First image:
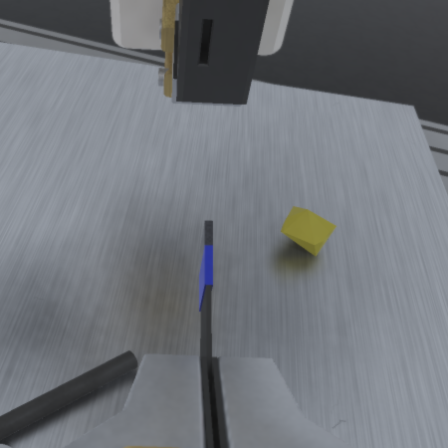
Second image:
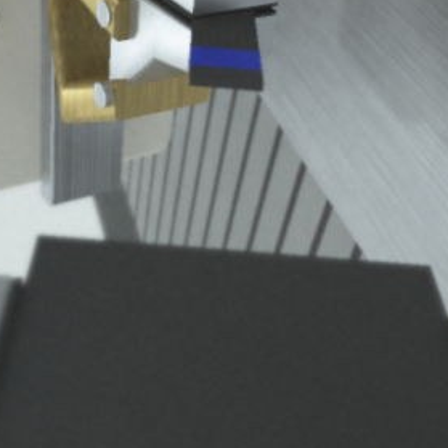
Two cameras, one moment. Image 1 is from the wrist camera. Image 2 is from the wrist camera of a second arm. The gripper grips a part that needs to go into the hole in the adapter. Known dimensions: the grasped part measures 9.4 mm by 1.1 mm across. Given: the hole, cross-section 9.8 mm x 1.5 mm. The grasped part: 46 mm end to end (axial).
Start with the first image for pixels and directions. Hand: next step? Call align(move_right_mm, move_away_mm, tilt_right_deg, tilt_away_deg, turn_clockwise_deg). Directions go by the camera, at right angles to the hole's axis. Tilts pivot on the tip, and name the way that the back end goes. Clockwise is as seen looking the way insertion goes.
align(0.0, 0.0, 0, 0, 0)
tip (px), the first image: (205, 237)
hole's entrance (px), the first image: (205, 43)
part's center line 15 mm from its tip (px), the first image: (205, 332)
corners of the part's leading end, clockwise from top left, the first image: (204, 220), (212, 220), (206, 252), (199, 252)
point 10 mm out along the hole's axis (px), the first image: (205, 85)
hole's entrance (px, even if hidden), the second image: (235, 283)
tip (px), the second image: (226, 84)
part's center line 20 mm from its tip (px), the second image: (223, 24)
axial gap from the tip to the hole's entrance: 40 mm
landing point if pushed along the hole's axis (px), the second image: (235, 283)
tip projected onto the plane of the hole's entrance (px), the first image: (205, 43)
